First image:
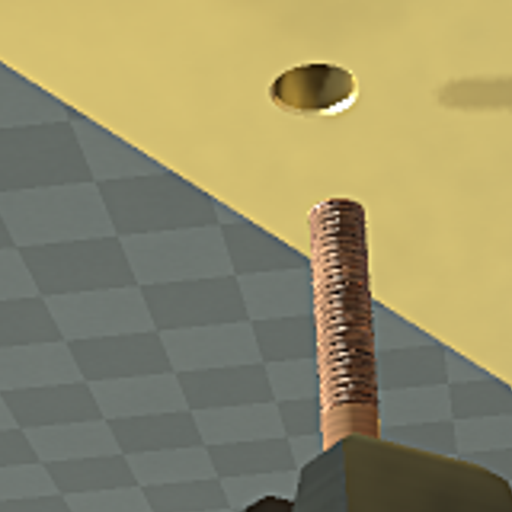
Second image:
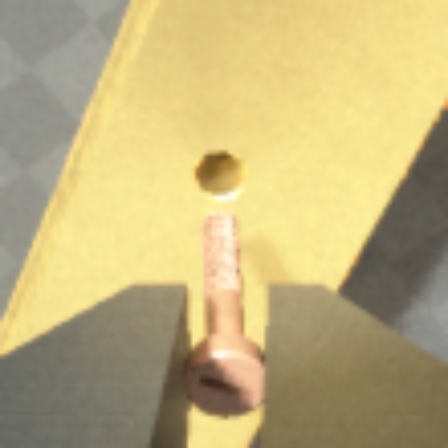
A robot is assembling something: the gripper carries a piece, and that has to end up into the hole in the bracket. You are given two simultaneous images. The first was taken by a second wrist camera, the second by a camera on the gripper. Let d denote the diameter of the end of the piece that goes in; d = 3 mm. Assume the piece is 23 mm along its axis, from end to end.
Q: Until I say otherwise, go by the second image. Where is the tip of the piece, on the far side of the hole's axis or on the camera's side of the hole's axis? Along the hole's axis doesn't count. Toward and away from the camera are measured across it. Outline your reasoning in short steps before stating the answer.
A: The second image: tip at [220, 225], hole at [220, 175]
The first image: tip at [336, 212], hole at [314, 90]
Let g be the gap along the axis, d the offset away from the second image's camera, and s the offset to the right in the second image
s ≈ 0.0 mm
In the second image it looks 4.1 mm out along the axis: 0.47 g + 0.88 d = 4.1
In the first image it looks 6.2 mm out along the axis: 0.83 g + 0.31 d - 0.47 s = 6.2
Solving: g = 7.2 mm, d = 0.8 mm
So: Far side

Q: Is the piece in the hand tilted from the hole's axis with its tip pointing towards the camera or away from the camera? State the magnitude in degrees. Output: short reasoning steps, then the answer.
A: If it were straight, the piece would be seen about 30° from end-on
It's seen about 29° from end-on
Its rear end leans 30 - 29 = 1° towards the camera, so its tip points away from the camera
So: 1° away

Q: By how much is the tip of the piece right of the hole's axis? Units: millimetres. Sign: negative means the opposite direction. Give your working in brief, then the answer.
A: Tip at [220, 225], hole at [220, 175]
Gap along the axis ≈ 7.2 mm
Pushed straight in, it lands at [220, 183]
Its miss has a component of 0.0 px left
Scale that way ≈ 11.52 px/mm
Offset = 0.0 / 11.52 = 0.0 mm
So: 0.0

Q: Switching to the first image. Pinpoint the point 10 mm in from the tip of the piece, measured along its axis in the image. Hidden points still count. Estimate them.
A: [348, 383]

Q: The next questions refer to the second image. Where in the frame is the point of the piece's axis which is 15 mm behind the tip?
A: [224, 326]

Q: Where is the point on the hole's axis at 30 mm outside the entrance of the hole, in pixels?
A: [218, 388]

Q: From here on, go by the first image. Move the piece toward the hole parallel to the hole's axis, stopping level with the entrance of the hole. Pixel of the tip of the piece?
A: [327, 94]

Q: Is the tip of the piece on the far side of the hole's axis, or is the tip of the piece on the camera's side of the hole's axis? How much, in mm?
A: 0.5 mm to the far side

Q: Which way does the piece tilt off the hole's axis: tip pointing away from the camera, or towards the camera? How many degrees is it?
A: 2° away

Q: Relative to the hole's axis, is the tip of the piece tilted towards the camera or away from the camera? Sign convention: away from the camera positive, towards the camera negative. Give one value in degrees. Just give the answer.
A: 2
